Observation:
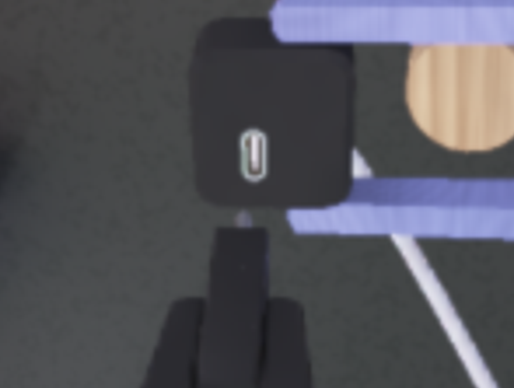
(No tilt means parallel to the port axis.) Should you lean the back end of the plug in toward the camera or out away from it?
toward
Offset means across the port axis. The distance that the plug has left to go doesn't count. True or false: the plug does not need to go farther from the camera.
True
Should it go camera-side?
Yes.
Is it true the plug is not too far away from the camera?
No
